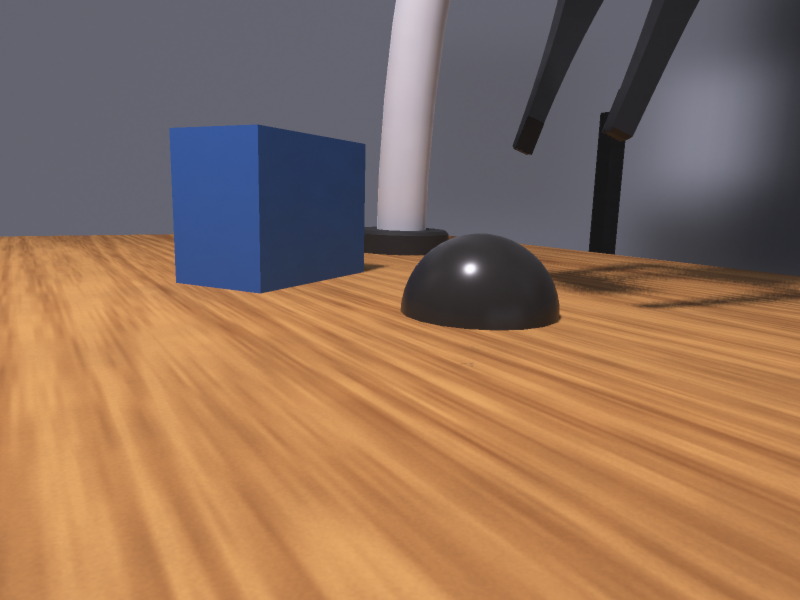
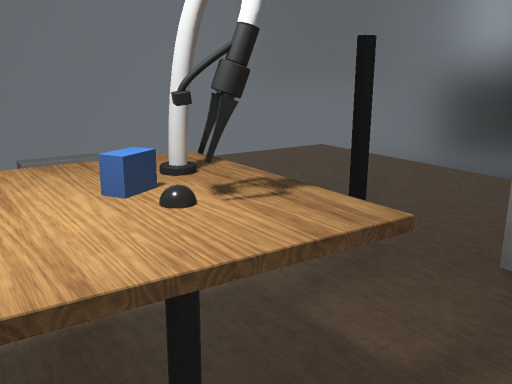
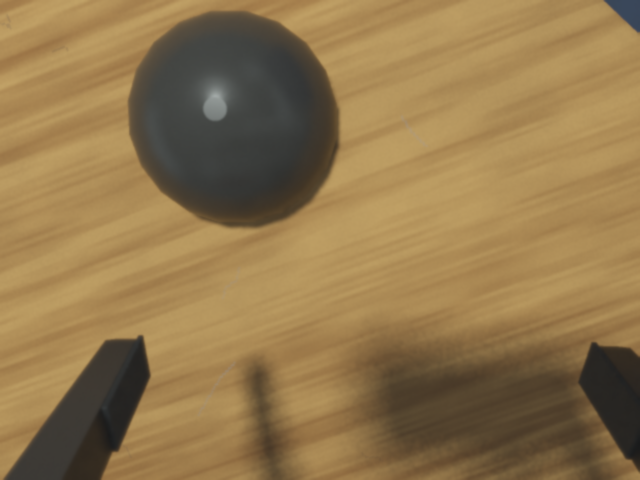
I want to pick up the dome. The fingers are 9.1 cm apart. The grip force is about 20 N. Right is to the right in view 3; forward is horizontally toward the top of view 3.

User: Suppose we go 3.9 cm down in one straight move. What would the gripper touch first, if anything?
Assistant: Nothing
